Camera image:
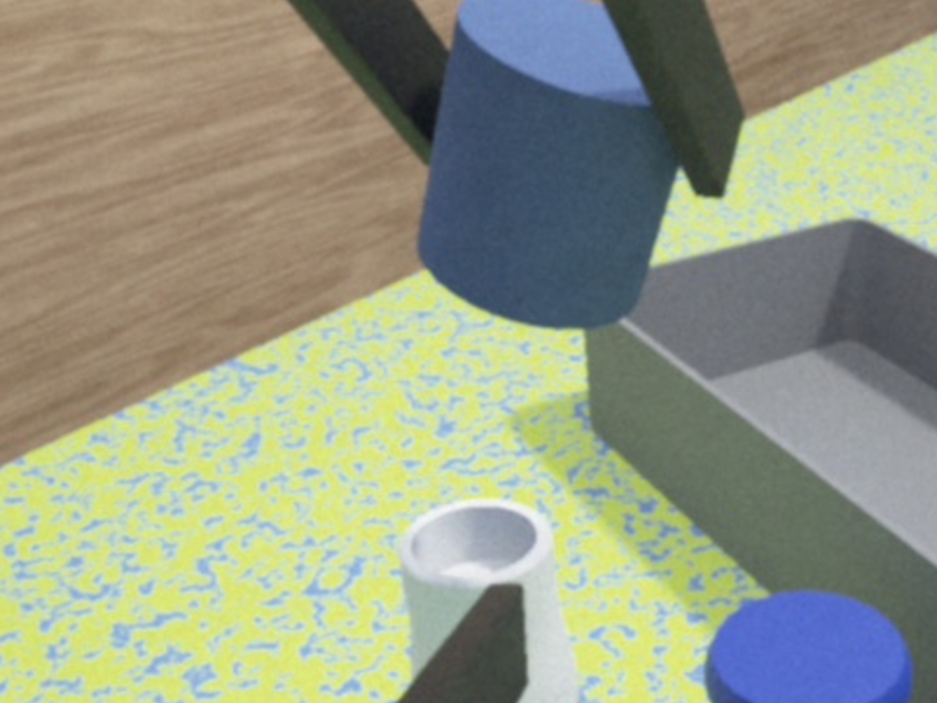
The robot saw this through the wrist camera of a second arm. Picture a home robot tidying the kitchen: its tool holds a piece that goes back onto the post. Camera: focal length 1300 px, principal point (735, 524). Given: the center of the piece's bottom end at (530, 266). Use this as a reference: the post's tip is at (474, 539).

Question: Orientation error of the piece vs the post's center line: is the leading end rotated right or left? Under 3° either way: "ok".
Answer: Left
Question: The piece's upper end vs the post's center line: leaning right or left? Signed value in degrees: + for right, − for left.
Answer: 16
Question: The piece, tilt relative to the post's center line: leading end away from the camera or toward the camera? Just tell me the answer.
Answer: Away
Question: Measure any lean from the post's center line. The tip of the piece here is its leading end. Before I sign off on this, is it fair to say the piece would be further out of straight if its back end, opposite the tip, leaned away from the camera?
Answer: No
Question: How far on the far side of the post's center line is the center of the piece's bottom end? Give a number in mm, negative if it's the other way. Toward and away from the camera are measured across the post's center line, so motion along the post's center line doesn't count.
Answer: -9.7
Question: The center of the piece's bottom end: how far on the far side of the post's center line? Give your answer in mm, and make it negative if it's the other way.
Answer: -9.7
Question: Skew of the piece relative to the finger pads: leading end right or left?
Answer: Left
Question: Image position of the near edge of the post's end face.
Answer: (478, 582)
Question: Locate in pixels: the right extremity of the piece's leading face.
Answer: (638, 284)
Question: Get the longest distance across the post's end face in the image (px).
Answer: 149 px
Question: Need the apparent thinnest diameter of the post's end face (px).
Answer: 82 px
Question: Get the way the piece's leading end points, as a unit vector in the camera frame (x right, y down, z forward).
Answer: [-0.30, 0.74, 0.60]
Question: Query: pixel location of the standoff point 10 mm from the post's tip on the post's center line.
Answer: (467, 484)
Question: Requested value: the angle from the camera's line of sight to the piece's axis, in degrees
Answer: 61°
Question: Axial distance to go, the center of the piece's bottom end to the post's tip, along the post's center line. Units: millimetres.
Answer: 47.3 mm
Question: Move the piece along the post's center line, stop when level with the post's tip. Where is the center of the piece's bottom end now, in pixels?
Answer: (559, 566)
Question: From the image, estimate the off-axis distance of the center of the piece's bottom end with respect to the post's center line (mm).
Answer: 15.4 mm
